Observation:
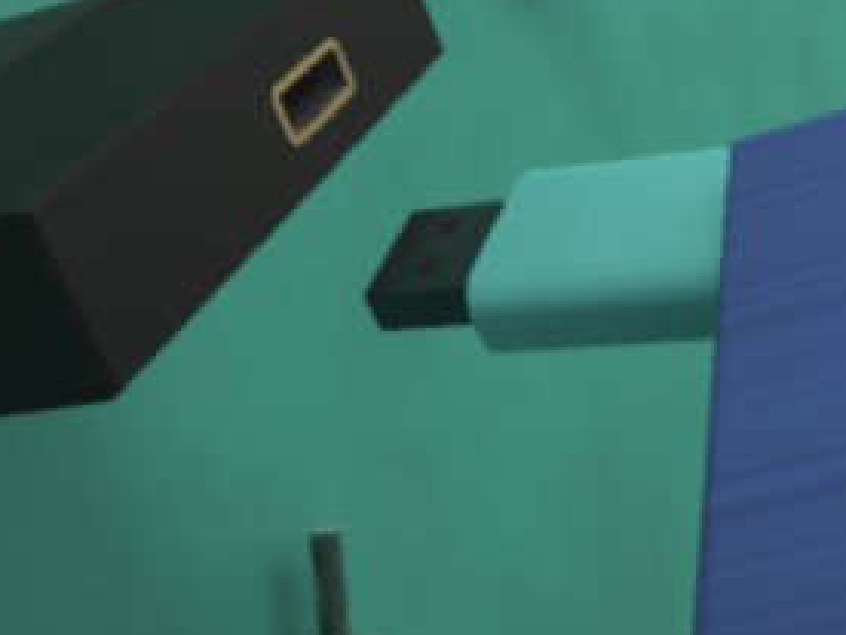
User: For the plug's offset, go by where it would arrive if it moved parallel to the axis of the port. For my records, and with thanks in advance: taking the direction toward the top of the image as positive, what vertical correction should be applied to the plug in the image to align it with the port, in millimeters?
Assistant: +19 mm
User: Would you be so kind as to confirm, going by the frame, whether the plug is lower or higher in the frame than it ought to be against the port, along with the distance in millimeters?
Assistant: Lower, 19 mm
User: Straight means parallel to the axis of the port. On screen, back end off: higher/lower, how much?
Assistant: Lower, 4°
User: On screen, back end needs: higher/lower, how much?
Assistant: Higher, 4°
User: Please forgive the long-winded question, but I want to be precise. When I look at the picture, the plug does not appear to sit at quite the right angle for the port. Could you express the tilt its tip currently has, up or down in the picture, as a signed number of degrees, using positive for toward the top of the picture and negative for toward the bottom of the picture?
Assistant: +4°
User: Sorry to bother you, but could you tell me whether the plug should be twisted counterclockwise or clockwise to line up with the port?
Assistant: Clockwise
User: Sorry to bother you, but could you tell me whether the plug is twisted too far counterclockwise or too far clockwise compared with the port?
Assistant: Counterclockwise
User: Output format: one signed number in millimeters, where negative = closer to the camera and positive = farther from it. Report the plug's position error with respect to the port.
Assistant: -10
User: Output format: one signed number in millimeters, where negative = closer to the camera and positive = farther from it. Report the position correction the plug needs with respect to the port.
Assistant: 10
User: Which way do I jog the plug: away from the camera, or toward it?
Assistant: away
